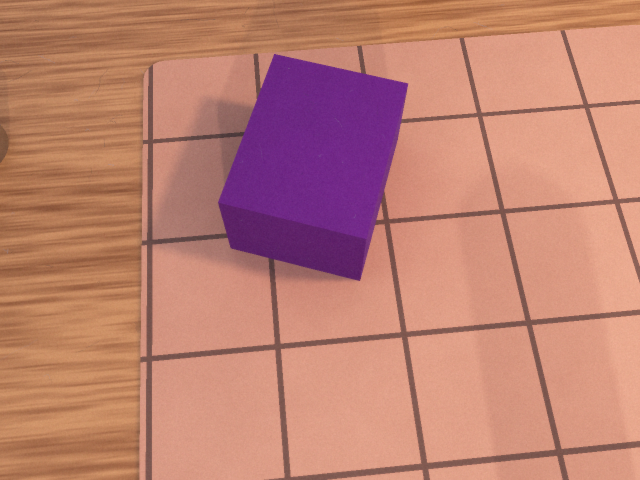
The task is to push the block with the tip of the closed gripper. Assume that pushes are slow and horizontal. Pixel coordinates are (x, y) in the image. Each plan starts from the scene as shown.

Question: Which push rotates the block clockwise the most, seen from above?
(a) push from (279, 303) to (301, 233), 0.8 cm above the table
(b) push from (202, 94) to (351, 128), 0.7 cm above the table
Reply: (b)

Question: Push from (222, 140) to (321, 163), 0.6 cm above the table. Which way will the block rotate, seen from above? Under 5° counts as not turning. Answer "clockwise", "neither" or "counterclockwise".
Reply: clockwise

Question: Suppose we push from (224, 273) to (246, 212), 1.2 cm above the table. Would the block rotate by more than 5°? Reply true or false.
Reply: true

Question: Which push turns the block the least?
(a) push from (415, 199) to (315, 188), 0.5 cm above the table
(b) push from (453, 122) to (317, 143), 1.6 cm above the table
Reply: (a)

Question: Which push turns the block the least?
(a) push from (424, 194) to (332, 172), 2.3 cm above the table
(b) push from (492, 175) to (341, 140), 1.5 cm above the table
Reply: (a)
